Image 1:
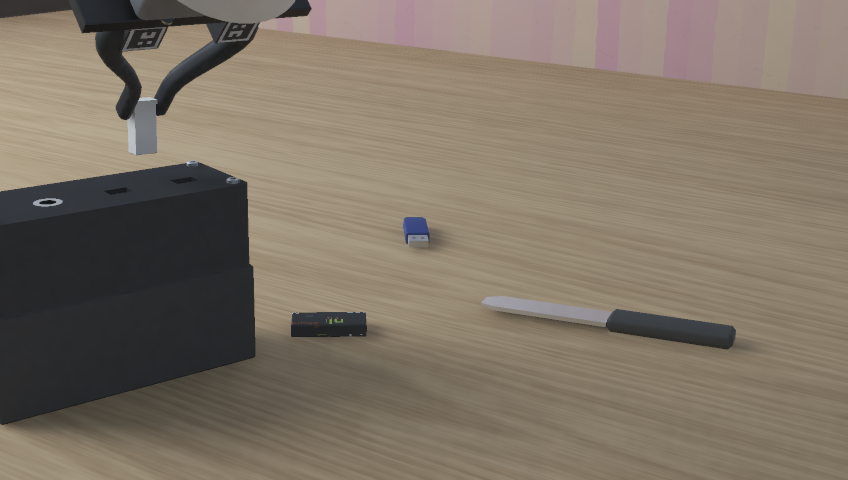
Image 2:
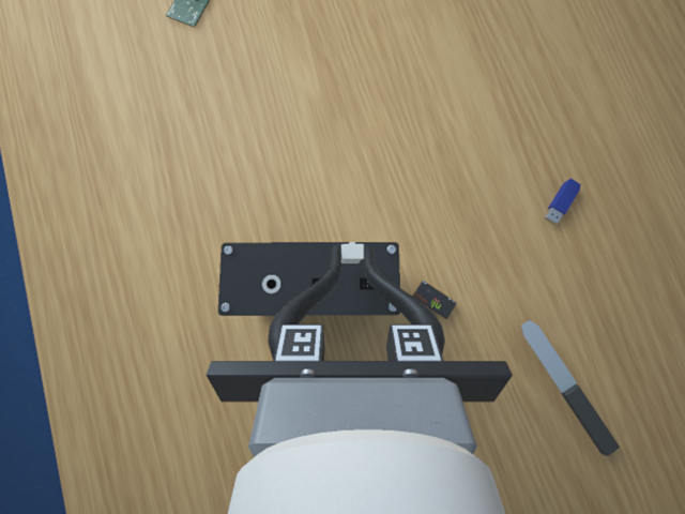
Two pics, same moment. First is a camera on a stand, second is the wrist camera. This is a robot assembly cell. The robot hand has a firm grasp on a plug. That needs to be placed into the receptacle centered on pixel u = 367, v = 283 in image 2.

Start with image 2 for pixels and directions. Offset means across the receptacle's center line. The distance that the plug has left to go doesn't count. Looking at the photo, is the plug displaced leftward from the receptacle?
Yes
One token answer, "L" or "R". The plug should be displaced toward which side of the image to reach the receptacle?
R
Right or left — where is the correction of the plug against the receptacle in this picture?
Right
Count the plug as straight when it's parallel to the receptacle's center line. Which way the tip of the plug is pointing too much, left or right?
It points too much to the left.
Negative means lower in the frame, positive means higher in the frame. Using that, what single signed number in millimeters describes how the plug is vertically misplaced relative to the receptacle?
+16 mm
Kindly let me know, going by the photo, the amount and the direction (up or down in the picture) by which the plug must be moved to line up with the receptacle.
Down, 16 mm
